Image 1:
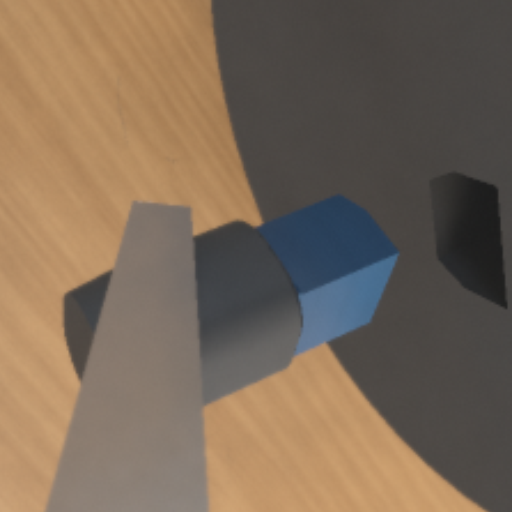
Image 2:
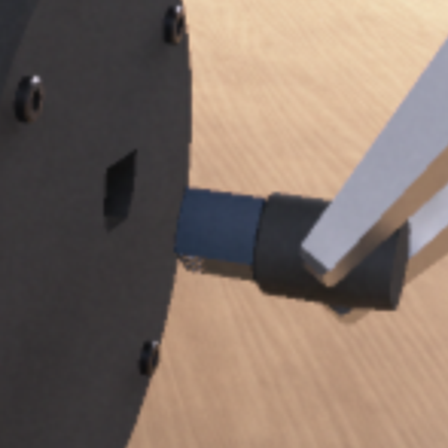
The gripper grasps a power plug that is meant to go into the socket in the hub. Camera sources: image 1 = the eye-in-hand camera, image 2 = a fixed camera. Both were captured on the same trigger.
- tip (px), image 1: [358, 252]
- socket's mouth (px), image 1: [466, 233]
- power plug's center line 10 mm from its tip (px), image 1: [279, 285]
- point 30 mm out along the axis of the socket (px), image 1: [223, 332]
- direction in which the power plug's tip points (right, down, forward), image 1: [0.89, -0.29, 0.35]
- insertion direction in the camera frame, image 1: [0.90, -0.27, 0.35]
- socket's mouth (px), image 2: [119, 192]
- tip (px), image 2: [186, 231]
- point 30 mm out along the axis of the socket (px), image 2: [315, 222]
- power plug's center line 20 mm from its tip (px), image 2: [319, 251]
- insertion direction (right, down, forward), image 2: [-0.90, -0.15, 0.40]
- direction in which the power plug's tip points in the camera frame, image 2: [-0.91, -0.14, 0.38]
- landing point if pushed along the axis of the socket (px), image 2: [117, 220]
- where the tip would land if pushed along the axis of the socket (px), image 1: [439, 221]
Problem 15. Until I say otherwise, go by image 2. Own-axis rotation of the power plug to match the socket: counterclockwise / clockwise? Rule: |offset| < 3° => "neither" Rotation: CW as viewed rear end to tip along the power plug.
counterclockwise
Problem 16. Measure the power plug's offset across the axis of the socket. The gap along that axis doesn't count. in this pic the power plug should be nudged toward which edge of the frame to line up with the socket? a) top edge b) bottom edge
a
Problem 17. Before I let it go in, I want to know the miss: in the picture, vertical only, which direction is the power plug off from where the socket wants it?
Down
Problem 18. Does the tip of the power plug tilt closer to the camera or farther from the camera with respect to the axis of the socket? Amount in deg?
1° closer
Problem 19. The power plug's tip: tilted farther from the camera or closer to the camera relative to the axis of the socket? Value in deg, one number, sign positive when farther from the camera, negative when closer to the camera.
-1
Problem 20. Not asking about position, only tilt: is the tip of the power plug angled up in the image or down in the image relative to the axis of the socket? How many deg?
0°
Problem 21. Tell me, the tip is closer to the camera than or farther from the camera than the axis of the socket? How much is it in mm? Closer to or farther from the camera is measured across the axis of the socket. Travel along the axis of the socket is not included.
1.1 mm farther
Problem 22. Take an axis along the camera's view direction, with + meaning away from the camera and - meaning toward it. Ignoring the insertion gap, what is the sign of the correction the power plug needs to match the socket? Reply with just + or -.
-
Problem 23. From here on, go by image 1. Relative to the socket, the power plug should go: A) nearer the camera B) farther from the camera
A
